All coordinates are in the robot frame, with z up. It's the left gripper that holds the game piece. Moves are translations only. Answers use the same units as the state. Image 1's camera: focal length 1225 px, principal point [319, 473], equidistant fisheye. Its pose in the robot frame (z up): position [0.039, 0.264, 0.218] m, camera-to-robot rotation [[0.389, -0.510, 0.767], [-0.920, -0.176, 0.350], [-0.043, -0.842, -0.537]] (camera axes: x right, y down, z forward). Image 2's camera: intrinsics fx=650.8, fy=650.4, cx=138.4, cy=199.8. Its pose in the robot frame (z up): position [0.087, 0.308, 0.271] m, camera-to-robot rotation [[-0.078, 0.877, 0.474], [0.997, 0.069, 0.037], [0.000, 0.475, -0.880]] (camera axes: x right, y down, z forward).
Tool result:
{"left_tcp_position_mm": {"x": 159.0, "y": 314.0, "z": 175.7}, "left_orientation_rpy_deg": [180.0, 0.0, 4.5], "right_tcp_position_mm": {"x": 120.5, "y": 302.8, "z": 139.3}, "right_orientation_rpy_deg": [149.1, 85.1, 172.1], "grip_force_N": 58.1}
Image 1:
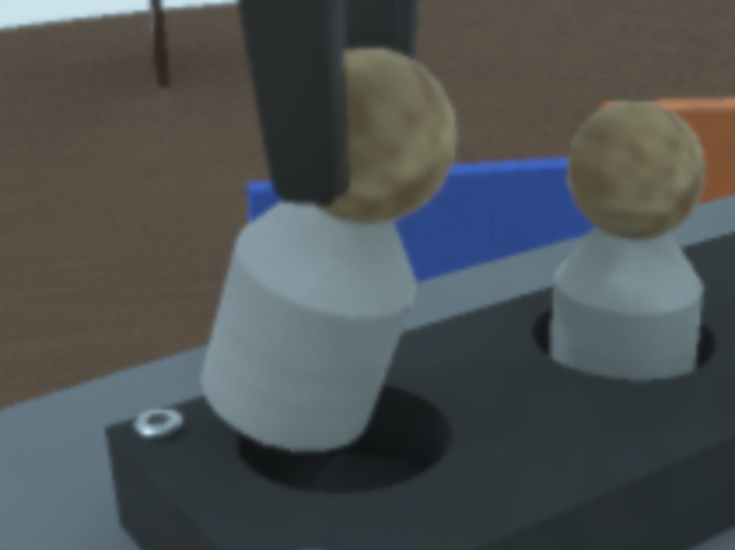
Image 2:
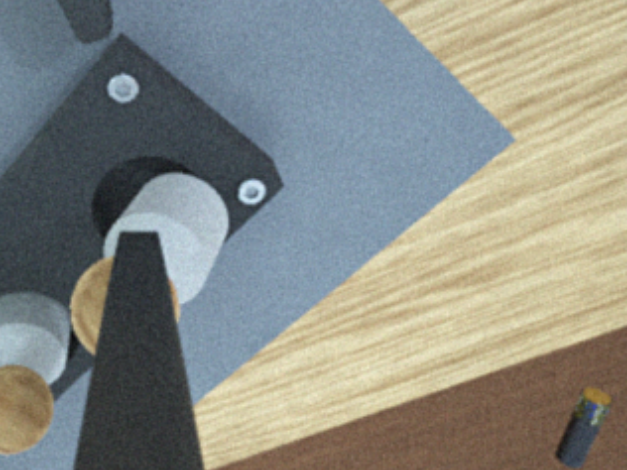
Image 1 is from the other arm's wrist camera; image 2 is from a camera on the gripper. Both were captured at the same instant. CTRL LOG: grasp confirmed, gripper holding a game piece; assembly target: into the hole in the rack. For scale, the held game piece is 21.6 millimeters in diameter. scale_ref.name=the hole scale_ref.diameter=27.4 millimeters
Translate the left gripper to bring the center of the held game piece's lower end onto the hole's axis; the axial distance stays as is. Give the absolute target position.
{"x": 160.6, "y": 307.0, "z": 175.7}

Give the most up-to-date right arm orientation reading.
[149.1, 85.1, 172.1]

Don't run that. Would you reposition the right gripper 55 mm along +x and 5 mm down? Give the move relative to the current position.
{"x": 55.0, "y": 0.0, "z": -5.0}
